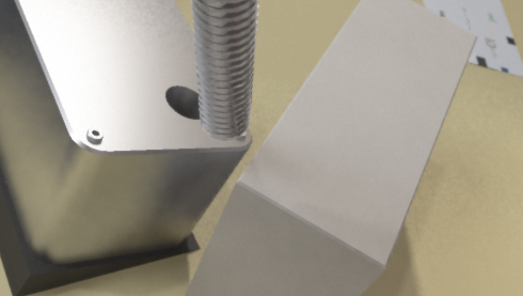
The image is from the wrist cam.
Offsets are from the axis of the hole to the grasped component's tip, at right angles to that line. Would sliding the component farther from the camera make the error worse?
No

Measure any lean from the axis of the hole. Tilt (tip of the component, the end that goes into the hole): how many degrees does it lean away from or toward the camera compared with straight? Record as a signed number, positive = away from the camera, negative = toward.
25°

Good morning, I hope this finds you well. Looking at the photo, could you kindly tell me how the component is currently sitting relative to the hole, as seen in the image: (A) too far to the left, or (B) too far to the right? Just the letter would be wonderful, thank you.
B

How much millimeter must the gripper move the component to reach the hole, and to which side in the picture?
10.5 mm to the left

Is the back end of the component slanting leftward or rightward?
It slants leftward.

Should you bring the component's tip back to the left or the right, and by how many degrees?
The left, 18°
